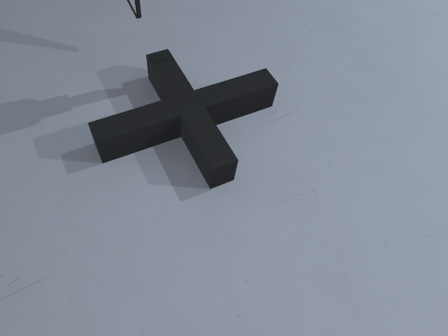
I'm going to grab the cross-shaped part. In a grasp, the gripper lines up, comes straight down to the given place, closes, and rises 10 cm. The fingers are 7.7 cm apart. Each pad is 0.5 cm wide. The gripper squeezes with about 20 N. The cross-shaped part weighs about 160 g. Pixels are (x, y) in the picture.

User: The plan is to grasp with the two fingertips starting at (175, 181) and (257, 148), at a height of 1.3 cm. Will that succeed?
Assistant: Yes
